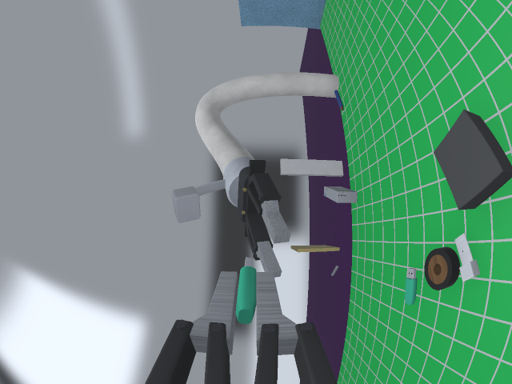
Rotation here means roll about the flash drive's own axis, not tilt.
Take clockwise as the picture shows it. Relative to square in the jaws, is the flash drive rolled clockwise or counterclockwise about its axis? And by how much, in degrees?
Clockwise, 8°
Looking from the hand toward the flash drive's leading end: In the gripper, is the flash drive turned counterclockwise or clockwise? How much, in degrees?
Clockwise, 8°
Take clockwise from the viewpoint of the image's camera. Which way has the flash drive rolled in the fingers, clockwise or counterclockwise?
Clockwise
